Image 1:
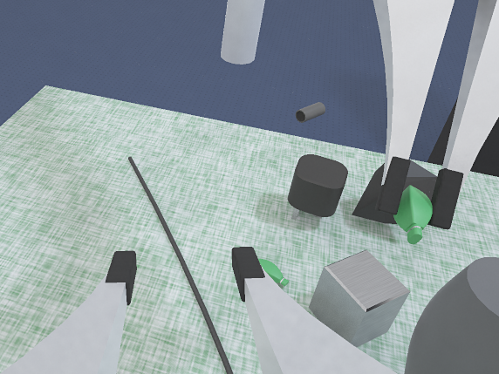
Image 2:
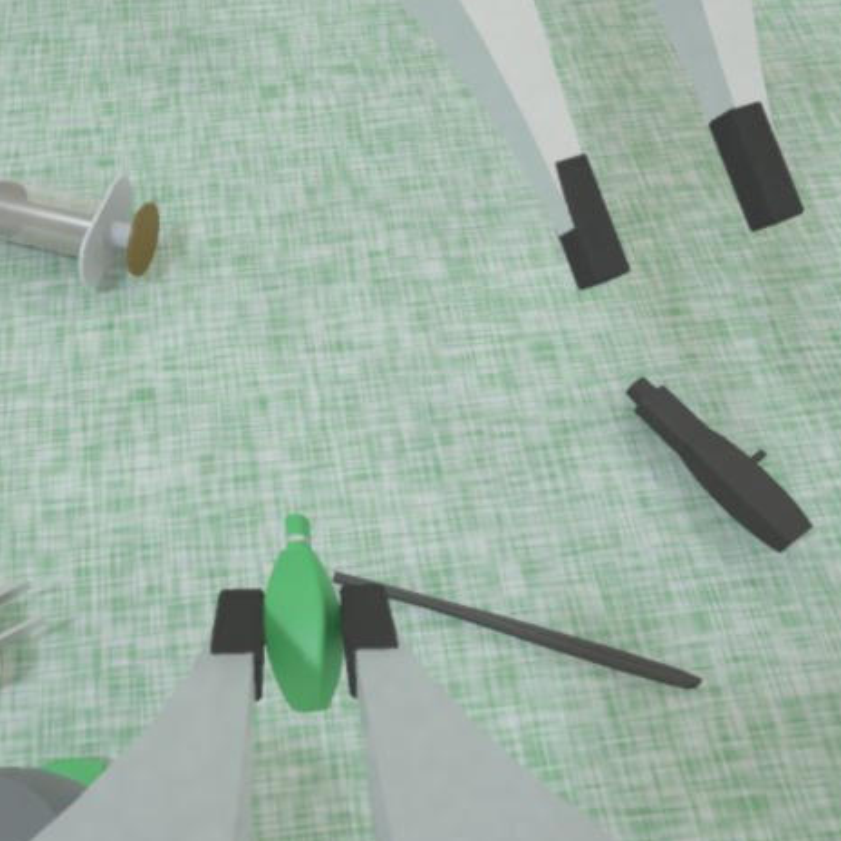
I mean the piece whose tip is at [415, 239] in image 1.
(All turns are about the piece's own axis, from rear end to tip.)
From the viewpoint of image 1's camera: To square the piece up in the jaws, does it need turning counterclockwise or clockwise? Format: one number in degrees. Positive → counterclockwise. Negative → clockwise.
18
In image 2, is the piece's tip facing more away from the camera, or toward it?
Away
